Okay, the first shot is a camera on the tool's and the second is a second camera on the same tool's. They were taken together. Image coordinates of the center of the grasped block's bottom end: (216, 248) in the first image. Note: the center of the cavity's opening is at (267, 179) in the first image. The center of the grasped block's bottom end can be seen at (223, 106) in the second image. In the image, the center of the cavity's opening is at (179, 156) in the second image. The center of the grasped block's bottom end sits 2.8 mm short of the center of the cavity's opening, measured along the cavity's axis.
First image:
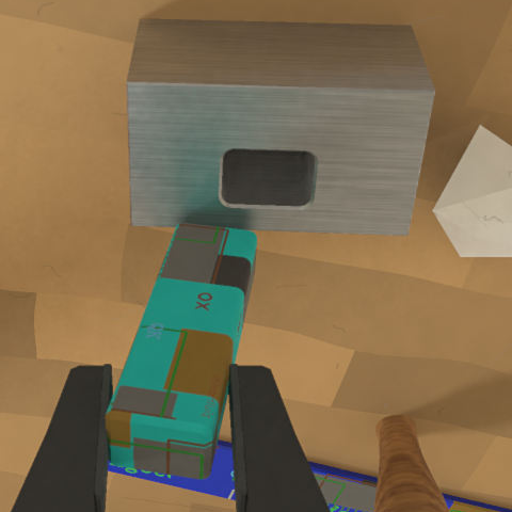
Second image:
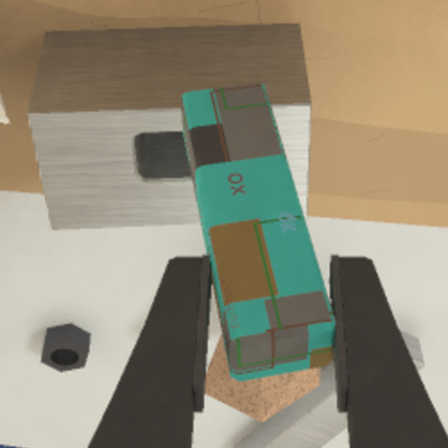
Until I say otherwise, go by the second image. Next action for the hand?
Tilt the grasped block's tail end 8.5° left and 3.7° closer to the camera, pivoting on its tip. Shift the grasped block 8.9 mm left and 15.8 mm farther from the camera. Then guide it straight in.
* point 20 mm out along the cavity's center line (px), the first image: (270, 241)
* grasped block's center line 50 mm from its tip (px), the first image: (165, 419)
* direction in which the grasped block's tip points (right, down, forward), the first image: [0.20, -0.51, 0.84]
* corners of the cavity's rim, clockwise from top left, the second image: (133, 134), (221, 131), (222, 177), (138, 181)
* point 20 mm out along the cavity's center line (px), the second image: (177, 227)
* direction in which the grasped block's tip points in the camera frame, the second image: [-0.20, -0.66, 0.72]
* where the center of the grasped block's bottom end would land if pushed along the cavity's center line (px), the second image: (222, 97)
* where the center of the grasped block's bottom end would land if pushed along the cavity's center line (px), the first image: (216, 240)

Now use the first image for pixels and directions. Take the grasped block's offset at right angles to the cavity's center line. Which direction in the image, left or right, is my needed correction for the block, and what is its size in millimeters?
Right, 10.4 mm

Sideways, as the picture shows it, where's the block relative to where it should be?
Too far left

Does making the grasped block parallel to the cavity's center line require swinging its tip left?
yes

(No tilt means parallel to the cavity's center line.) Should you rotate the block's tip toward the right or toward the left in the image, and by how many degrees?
Toward the left, 8.1°
